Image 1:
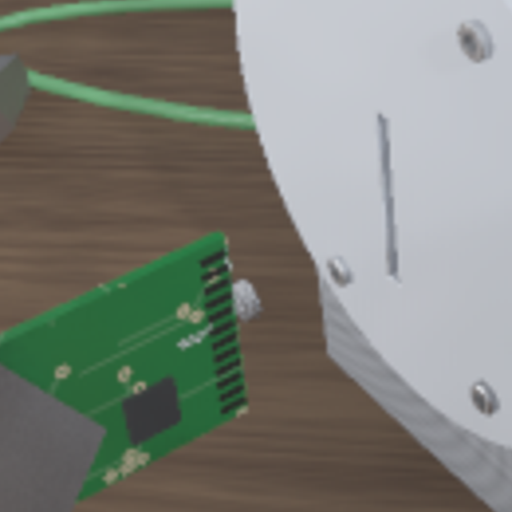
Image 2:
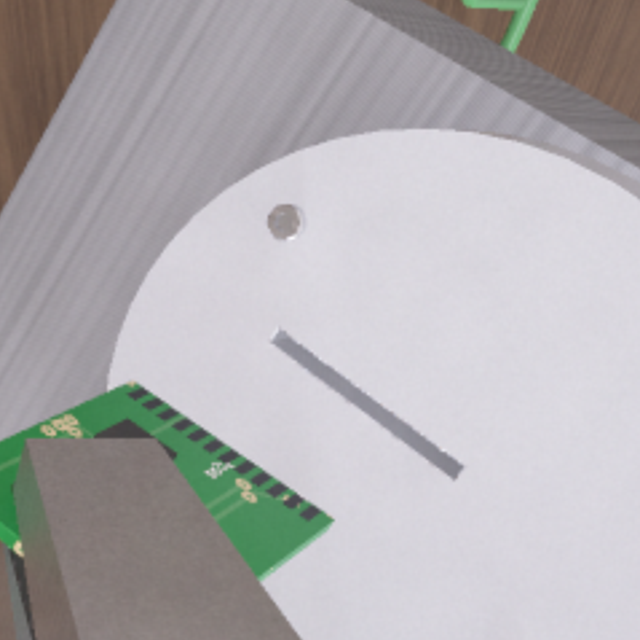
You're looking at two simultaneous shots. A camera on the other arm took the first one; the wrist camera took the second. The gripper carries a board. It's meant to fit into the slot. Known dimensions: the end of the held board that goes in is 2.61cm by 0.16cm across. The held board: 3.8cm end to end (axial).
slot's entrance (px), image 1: (387,202)
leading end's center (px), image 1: (234,323)
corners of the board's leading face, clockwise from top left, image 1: (218,229), (227,235), (249,409), (241,403)
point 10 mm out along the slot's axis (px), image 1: (322,234)
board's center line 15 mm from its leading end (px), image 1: (127,378)
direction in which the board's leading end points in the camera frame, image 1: [0.73, -0.34, 0.60]
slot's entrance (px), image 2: (362,402)
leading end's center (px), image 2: (227,451)
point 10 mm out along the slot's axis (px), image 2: (328,413)
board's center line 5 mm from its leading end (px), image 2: (206,464)
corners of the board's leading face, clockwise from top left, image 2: (133,379), (336,518), (328,530), (127,390)
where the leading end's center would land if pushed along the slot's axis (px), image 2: (325,418)
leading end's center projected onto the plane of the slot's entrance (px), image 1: (409,233)

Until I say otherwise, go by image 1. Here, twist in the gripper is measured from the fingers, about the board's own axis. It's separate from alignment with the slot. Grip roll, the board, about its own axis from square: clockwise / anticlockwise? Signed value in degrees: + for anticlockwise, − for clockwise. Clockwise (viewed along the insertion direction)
-4

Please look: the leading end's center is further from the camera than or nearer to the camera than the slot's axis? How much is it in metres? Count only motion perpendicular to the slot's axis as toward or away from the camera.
nearer, 0.002 m

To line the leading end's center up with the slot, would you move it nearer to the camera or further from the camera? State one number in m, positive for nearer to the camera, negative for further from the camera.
-0.002

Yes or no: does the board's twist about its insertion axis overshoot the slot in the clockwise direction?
No

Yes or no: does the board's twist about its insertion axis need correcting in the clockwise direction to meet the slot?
Yes

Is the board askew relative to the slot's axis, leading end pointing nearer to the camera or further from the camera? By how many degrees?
further, 6 degrees

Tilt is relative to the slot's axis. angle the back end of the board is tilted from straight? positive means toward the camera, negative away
+6°
